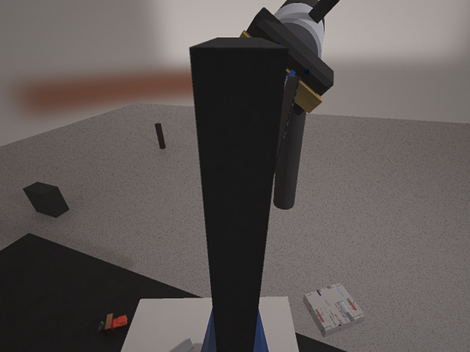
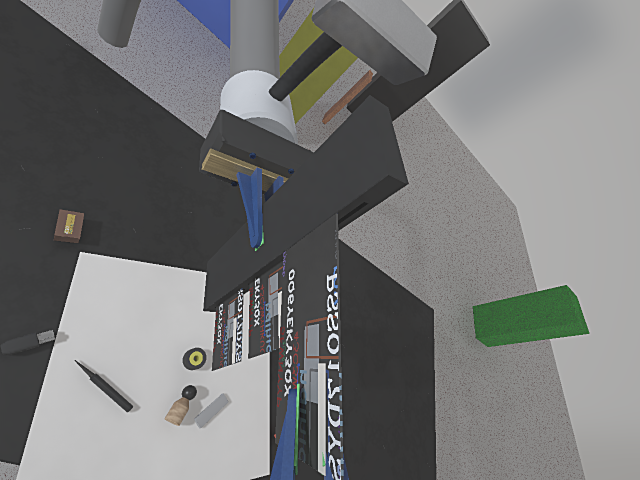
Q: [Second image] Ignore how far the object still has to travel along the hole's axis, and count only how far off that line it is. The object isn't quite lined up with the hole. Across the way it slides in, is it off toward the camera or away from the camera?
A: toward
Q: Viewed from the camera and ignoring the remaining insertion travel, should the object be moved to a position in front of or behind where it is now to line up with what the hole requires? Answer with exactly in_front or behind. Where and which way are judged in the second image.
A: behind
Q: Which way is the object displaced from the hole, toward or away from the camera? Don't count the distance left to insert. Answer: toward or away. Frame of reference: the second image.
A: toward
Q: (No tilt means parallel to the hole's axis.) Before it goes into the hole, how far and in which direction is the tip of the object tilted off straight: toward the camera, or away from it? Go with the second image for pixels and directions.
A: 6° toward the camera
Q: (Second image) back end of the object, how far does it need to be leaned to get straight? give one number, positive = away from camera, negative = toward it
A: -6°
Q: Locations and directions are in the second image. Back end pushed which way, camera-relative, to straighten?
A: Toward the camera.
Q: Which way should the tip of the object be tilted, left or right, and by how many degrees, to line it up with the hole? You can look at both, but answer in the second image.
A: Left, 5 degrees
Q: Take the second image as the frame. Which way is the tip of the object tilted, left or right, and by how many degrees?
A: Right, 5 degrees
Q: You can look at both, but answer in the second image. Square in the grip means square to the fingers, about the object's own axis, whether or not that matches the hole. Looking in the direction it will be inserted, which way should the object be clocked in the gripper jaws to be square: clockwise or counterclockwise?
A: Counterclockwise
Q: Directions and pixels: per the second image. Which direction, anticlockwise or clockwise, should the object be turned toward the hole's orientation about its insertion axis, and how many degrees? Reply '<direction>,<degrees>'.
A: clockwise,10
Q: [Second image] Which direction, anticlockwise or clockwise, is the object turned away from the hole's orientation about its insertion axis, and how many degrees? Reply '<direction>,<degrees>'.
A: anticlockwise,10
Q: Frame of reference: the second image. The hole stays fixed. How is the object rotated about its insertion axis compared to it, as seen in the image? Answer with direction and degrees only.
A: counterclockwise 10 degrees
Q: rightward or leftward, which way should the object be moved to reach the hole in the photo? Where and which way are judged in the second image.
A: rightward
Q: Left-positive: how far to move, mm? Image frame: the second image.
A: -11 mm
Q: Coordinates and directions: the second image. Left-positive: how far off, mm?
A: 11 mm
